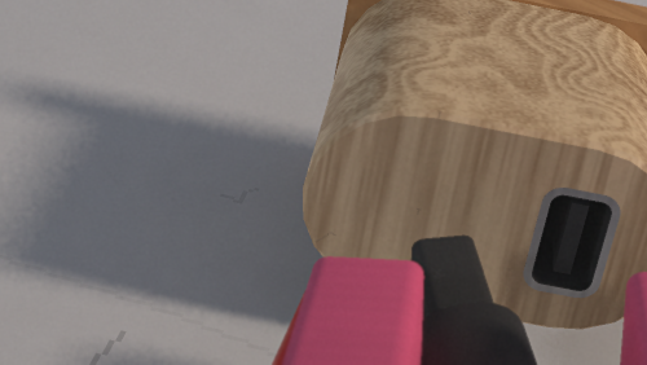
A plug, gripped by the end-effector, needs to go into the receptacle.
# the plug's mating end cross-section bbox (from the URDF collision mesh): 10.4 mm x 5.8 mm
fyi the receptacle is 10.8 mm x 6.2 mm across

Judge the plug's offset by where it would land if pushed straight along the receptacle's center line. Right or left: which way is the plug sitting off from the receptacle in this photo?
left
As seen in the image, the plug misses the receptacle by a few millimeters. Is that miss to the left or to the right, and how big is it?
To the left, 12.3 mm
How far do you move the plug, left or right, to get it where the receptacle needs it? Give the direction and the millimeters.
12.3 mm right
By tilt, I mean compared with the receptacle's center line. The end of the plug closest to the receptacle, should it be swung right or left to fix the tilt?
It should be swung right.
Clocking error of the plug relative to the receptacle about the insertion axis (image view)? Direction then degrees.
CCW 9 deg
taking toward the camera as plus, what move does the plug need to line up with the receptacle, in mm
-1.9 mm
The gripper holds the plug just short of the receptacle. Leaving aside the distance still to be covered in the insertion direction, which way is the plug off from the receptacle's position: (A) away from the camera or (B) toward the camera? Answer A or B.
B
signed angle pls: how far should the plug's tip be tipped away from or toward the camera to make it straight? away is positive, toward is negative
+2°
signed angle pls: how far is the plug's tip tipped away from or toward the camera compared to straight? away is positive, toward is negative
-2°
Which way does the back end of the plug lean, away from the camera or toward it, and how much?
Away from the camera, 2 degrees.
